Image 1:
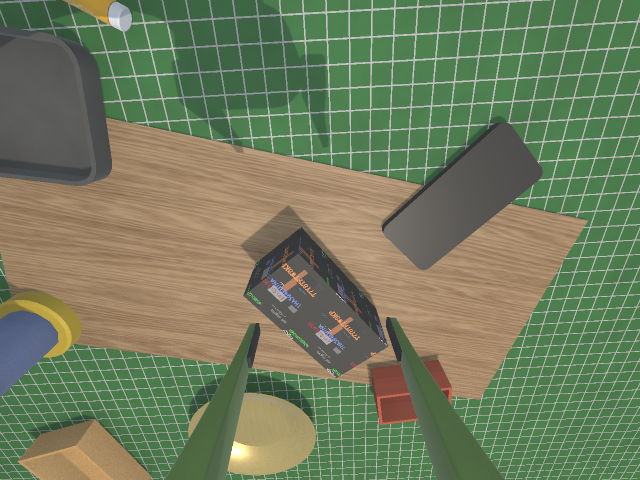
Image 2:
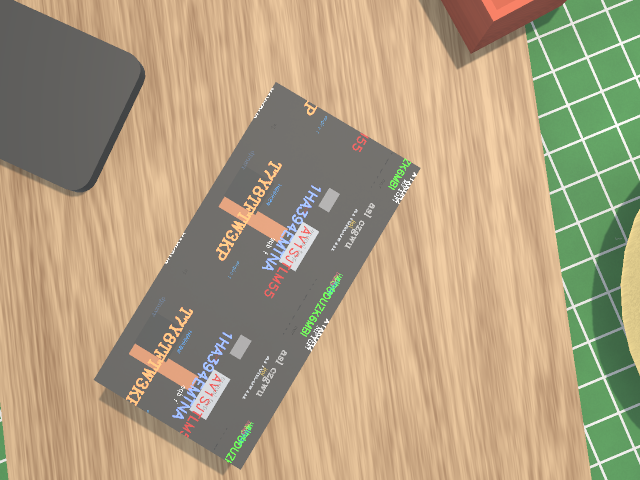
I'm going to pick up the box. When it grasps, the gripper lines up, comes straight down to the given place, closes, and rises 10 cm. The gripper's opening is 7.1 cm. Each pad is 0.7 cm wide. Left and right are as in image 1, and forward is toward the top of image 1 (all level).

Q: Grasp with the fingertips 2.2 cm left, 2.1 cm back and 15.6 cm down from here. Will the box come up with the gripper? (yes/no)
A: no
